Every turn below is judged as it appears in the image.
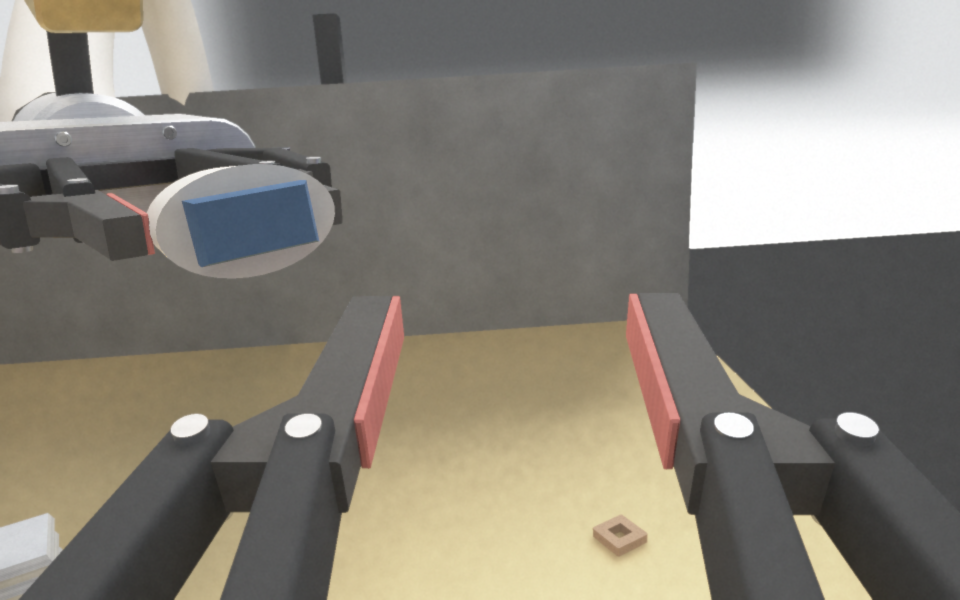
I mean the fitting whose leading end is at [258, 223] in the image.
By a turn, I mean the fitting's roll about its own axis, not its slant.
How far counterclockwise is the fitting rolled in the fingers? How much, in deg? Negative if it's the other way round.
+4
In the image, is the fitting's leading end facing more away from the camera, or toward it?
toward
